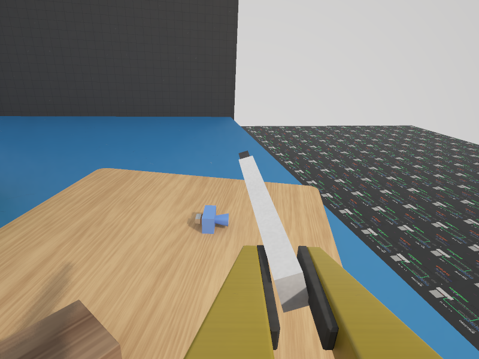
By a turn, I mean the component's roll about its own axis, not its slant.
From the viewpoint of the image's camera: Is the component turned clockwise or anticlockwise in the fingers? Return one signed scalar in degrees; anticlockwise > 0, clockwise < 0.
18
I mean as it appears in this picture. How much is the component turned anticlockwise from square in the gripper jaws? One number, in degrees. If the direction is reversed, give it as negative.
18
